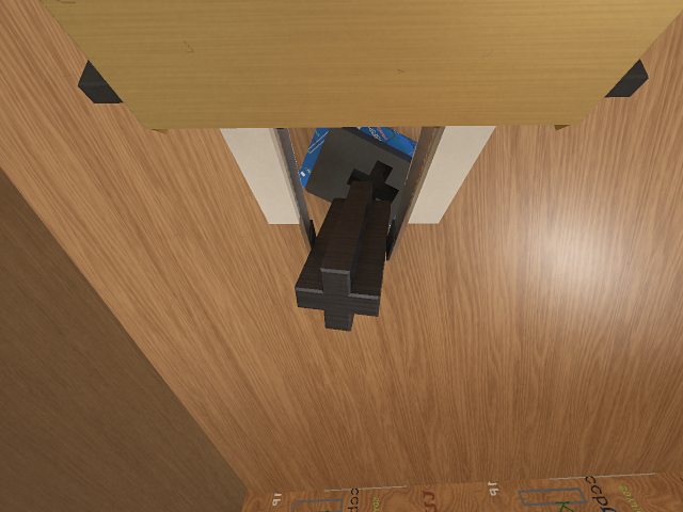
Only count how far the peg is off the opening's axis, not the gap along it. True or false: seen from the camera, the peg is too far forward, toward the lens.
False

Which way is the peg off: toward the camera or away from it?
Away from the camera, 3 mm.

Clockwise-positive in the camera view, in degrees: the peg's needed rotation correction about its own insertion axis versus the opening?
26°

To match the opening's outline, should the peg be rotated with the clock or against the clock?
with

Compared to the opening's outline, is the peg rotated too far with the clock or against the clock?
against

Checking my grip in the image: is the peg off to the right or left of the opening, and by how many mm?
Left, 8 mm

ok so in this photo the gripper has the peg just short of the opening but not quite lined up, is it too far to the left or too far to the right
too far to the left

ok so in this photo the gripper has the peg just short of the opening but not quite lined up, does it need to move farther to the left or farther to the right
farther to the right

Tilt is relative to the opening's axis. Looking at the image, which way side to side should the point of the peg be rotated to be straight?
Left

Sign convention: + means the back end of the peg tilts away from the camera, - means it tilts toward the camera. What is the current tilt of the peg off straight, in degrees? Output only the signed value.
+7

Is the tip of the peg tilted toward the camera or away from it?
toward

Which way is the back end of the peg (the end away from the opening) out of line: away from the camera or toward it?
Away from the camera
